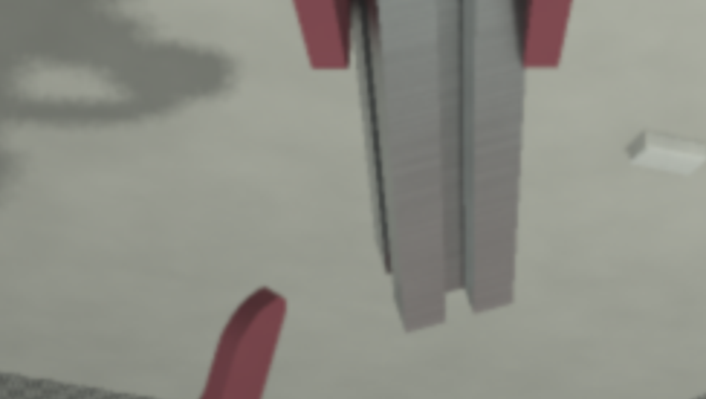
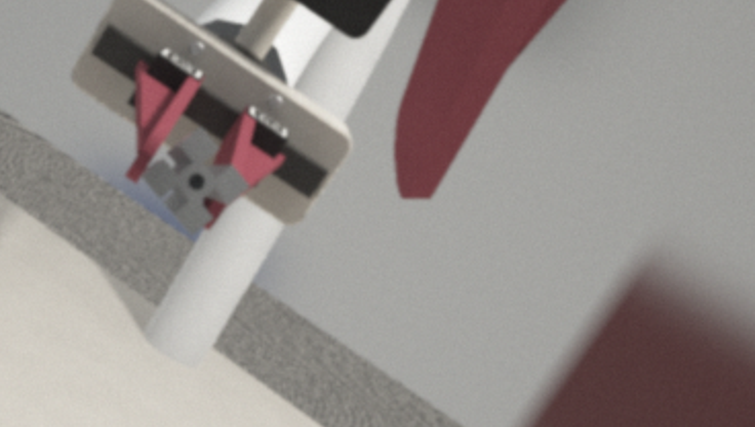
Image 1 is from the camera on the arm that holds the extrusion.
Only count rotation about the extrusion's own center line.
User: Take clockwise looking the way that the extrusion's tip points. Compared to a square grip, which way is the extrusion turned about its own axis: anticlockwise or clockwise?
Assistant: anticlockwise
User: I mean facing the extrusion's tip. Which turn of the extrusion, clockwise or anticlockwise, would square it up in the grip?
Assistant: anticlockwise
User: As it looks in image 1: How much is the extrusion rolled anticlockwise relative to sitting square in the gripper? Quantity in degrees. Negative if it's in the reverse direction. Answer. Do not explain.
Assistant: +16.8
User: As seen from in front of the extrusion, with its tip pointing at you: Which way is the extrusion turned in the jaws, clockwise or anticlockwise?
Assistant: clockwise
